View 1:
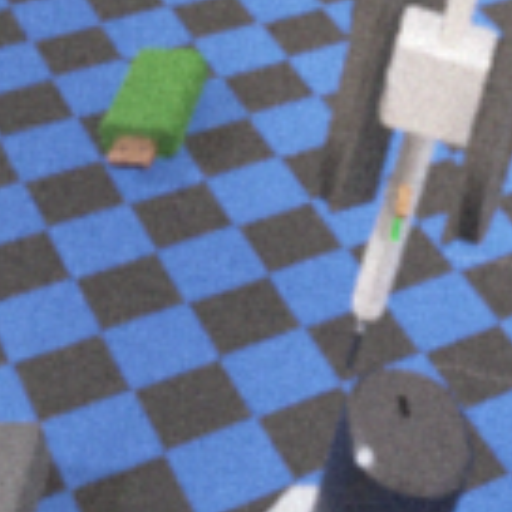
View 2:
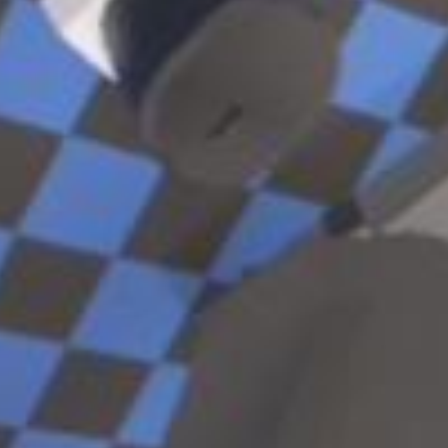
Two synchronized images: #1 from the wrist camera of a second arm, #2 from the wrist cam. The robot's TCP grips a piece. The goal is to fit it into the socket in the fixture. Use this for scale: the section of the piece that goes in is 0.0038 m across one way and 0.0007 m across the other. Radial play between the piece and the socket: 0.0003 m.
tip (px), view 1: (350, 360)
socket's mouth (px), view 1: (403, 404)
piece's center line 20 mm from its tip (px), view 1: (392, 223)
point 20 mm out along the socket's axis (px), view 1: (443, 291)
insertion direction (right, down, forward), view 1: [-0.31, 0.77, 0.56]
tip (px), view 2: (338, 207)
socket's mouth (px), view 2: (226, 123)
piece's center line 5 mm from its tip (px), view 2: (347, 234)
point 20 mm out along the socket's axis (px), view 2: (281, 215)
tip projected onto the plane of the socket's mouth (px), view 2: (309, 165)
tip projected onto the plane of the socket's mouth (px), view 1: (333, 414)
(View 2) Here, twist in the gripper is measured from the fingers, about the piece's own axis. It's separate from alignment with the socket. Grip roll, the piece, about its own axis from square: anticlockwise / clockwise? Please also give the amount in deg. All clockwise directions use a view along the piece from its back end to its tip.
Can't tell exactly from this view: somewhere between 6.0 degrees clockwise and 23.0 degrees anticlockwise. A closer look or another angle would help.
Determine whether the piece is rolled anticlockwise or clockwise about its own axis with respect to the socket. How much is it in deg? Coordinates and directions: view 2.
Hard to tell from this view: somewhere between 27.0 degrees clockwise and 2.0 degrees anticlockwise. A closer look or another angle would help.
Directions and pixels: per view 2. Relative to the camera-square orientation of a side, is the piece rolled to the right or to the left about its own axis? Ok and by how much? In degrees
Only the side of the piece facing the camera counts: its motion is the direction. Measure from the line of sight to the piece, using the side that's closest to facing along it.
Unclear from this view: somewhere between 34.0 degrees left and 4.0 degrees left. I'd look again from closer, or from another side.
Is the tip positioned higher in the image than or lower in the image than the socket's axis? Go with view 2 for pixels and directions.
lower
